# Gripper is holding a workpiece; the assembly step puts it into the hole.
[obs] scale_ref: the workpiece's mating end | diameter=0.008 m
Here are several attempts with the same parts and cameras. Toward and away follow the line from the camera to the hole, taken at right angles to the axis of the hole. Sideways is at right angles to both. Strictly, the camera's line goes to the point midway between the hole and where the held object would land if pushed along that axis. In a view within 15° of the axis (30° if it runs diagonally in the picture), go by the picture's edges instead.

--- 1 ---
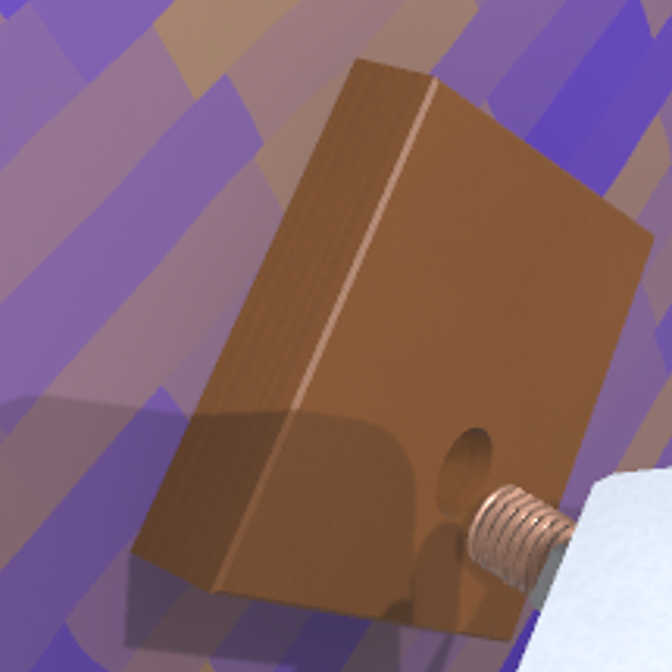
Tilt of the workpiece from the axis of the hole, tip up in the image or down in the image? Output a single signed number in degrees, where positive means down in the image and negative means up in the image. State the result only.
-7
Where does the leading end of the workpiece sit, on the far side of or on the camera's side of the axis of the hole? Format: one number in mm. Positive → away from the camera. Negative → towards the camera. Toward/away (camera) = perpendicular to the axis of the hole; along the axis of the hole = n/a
-2
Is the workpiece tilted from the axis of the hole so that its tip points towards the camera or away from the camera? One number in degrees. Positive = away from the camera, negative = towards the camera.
1
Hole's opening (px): (464, 472)
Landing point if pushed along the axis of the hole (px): (440, 500)

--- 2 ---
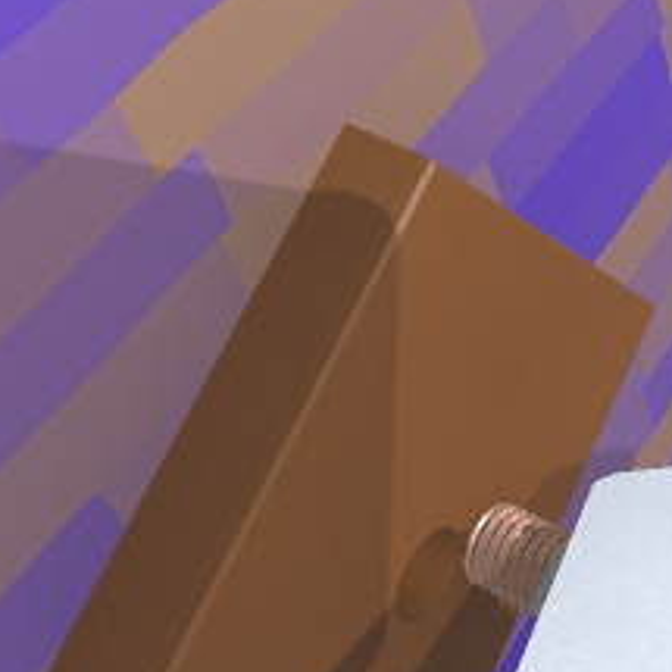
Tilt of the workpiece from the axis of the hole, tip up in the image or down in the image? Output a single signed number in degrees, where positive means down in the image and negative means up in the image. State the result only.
2
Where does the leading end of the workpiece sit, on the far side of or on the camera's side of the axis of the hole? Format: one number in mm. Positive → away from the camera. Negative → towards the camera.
6
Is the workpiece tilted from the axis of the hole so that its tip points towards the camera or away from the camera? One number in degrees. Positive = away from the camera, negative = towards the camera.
5
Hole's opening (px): (428, 574)
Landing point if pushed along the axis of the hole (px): (484, 538)

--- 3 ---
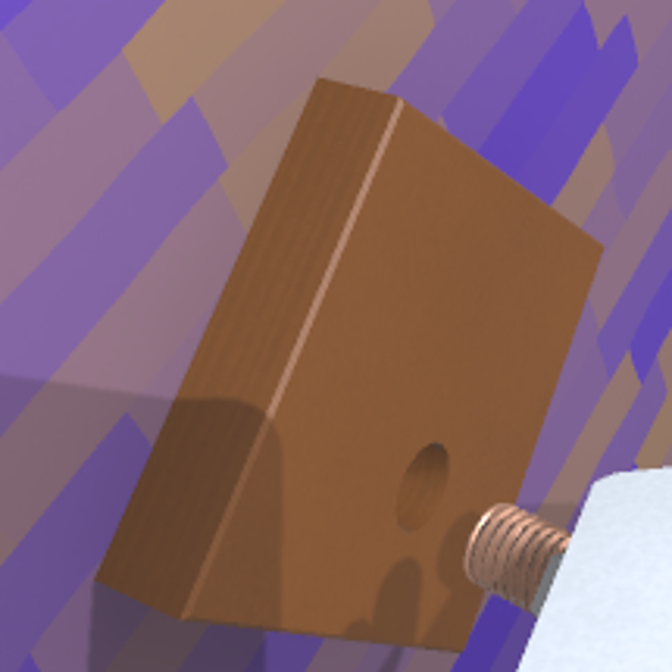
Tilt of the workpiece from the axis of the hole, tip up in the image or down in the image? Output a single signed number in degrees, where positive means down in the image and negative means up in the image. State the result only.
-4
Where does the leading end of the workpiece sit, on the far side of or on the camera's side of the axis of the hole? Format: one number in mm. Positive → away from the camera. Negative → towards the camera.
-2
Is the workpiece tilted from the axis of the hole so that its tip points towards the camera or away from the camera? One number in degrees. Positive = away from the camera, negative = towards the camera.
5
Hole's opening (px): (423, 487)
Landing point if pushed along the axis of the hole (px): (401, 507)

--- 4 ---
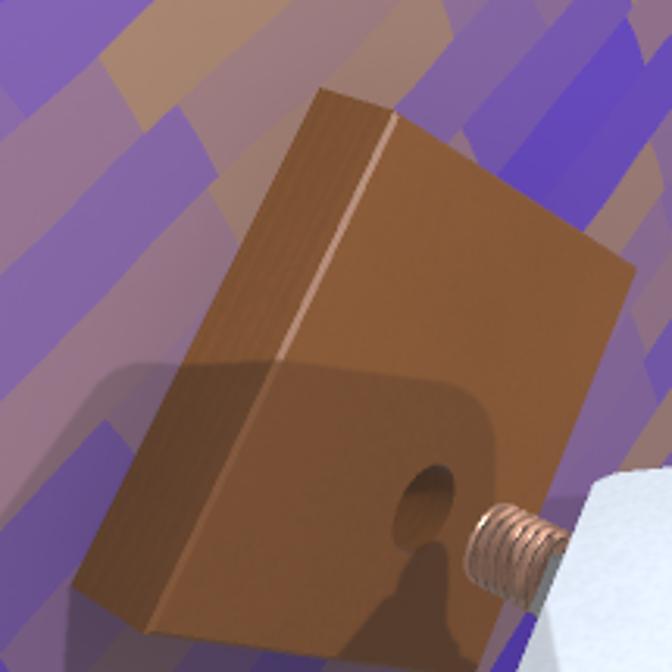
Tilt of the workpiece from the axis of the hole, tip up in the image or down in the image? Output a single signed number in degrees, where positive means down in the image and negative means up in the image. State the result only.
0
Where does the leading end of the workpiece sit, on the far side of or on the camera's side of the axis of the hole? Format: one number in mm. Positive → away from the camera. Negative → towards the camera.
0
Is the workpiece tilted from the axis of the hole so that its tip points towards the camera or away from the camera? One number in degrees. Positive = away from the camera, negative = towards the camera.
0
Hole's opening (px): (424, 509)
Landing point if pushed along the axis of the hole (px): (424, 509)

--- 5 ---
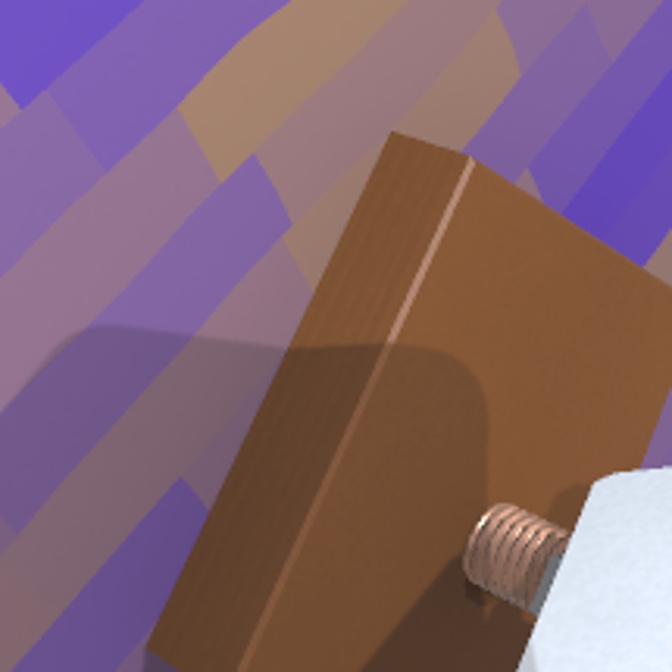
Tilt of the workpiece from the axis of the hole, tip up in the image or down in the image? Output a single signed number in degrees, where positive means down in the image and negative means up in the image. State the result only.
0
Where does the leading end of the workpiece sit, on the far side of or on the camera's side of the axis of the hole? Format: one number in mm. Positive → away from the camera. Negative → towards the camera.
-3
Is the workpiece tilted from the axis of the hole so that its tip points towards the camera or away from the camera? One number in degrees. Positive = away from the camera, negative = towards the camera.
0
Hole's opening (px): (495, 559)
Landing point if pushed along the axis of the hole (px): (488, 541)

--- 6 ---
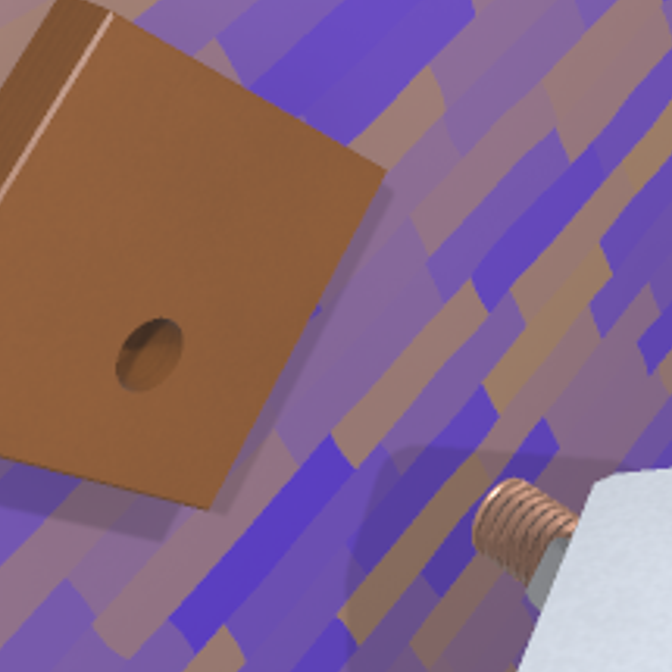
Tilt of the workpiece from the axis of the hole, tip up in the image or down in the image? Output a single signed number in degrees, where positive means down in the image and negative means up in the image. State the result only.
-3
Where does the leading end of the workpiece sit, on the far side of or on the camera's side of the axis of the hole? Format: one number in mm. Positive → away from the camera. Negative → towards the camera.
1
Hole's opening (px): (150, 355)
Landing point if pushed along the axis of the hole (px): (179, 325)

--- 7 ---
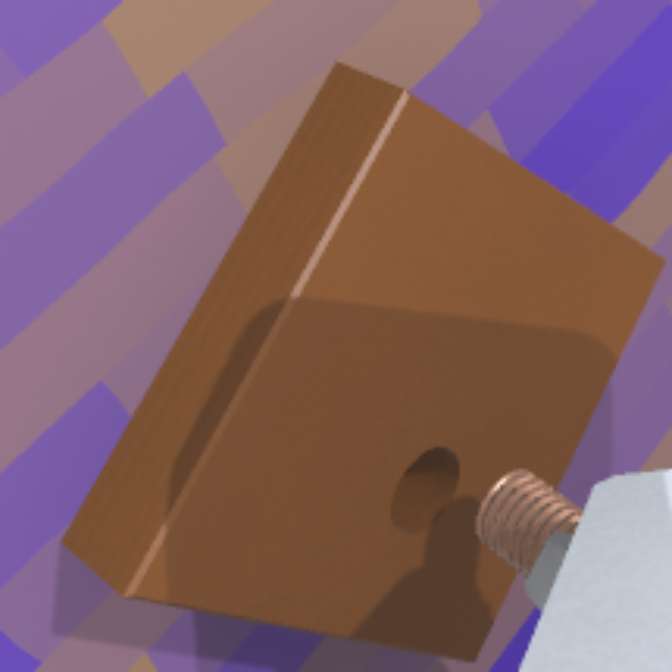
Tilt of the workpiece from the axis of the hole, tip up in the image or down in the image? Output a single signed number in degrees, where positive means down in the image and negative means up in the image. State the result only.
-4
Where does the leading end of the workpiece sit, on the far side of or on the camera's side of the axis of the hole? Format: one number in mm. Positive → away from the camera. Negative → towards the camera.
3
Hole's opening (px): (426, 490)
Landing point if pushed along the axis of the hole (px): (457, 475)

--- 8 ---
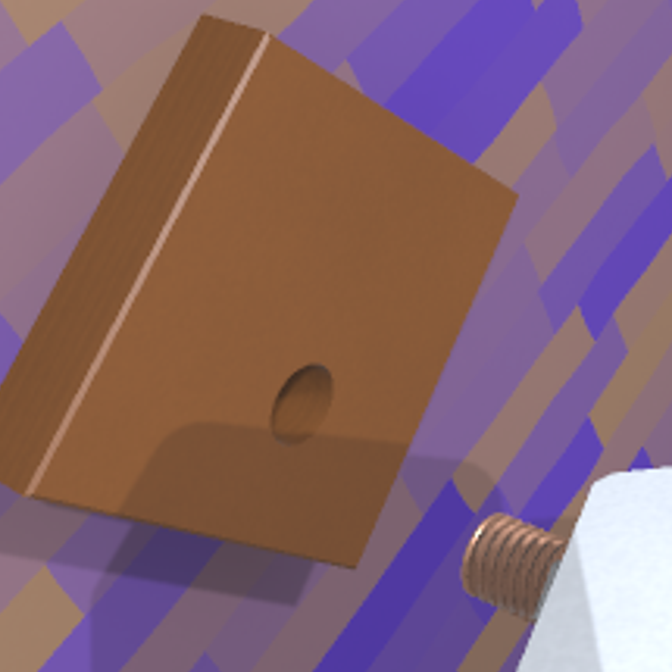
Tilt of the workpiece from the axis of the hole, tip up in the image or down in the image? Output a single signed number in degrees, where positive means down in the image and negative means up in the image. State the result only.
3
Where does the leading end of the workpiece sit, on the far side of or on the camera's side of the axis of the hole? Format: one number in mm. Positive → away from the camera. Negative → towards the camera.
0
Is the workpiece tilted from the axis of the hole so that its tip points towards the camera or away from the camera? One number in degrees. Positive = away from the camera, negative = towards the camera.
-1
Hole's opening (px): (302, 404)
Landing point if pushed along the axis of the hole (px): (278, 448)
